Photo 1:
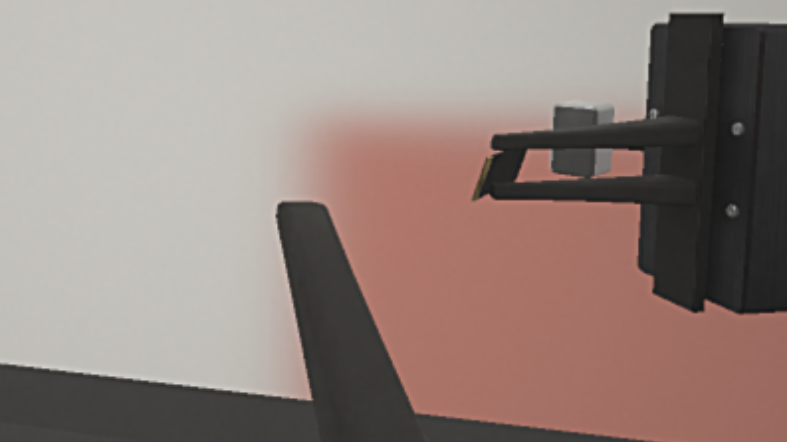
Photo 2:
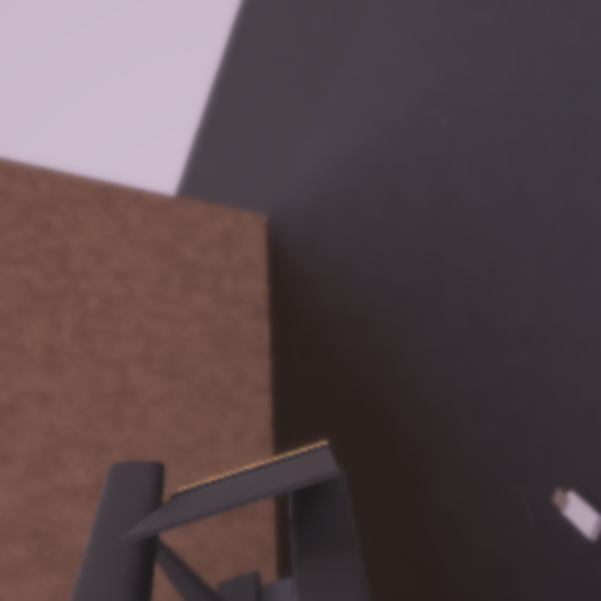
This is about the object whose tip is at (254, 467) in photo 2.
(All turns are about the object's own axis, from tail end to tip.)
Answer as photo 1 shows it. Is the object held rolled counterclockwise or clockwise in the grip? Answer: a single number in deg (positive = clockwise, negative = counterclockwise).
18
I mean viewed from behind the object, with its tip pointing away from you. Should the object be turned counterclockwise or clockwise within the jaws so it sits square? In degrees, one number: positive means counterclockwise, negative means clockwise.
-18
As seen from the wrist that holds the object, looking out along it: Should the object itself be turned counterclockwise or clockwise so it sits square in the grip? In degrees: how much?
18 degrees clockwise
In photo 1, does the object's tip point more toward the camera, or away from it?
toward
